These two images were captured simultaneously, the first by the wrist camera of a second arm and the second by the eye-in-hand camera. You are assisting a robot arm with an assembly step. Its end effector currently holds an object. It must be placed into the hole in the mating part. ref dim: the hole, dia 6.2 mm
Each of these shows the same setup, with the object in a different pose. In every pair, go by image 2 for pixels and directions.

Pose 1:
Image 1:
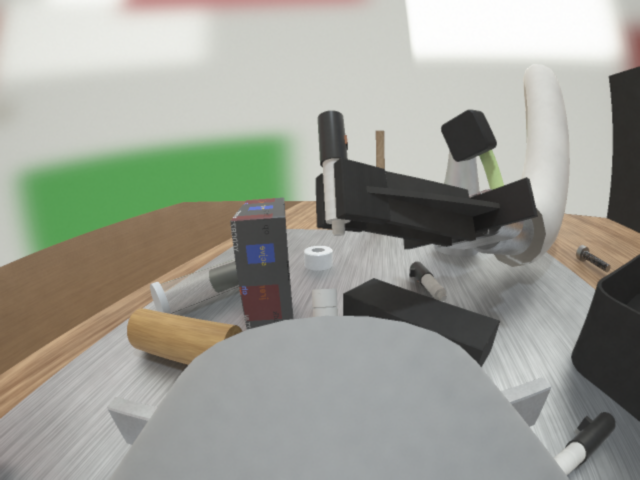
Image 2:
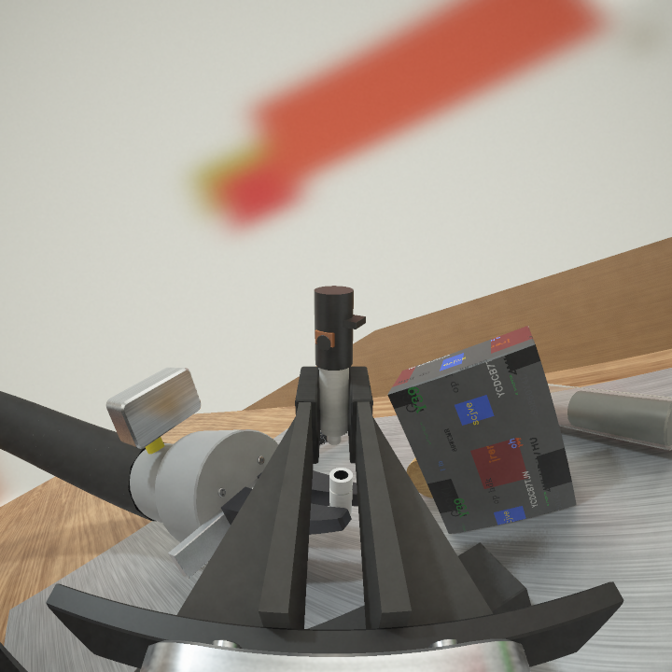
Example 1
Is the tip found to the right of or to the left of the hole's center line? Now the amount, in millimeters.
Left, 2.9 mm
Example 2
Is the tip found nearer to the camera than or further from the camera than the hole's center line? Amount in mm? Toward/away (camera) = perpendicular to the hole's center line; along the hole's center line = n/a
Nearer, 6.9 mm
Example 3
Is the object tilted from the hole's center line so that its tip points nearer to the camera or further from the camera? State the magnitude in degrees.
0°
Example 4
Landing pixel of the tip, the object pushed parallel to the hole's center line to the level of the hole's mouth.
(334, 485)

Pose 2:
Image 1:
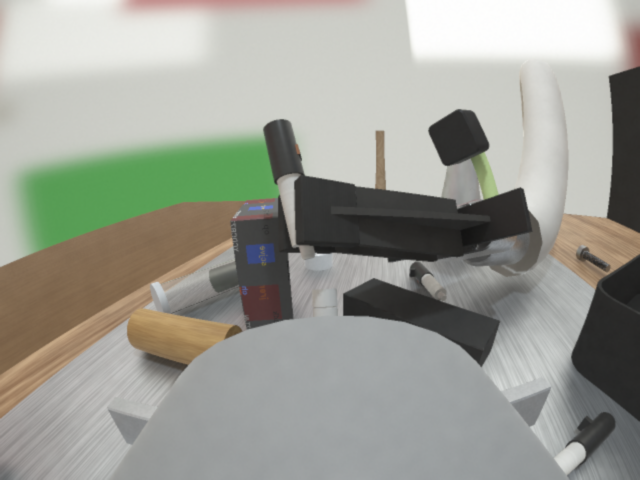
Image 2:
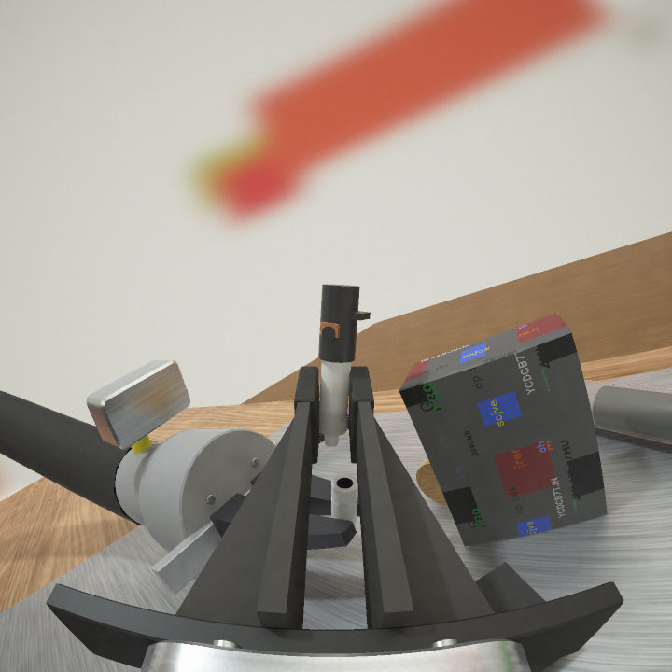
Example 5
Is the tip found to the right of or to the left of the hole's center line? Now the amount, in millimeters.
Left, 5.2 mm
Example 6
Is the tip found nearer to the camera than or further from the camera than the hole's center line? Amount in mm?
Further, 8.9 mm
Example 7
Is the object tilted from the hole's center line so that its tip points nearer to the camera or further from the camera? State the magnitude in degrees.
Nearer, 11°
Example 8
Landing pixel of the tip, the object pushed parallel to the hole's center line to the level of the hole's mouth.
(331, 468)
